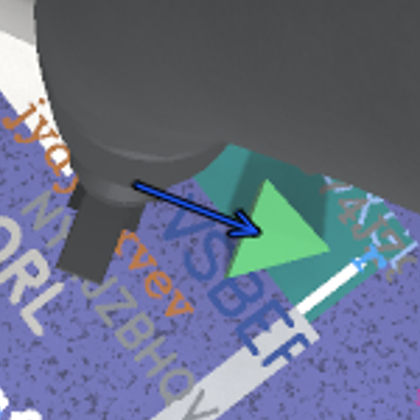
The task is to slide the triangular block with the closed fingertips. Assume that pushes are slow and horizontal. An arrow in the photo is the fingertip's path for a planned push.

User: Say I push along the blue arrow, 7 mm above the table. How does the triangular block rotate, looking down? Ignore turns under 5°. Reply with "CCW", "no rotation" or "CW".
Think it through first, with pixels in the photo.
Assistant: The push goes from [136, 185] to [255, 231].
In the photo, it goes mostly right.
The center of mass is at [271, 236].
The push's line passes through the center of mass.
Pushing right, through the center of mass, slides it with almost no turn.
Answer: no rotation
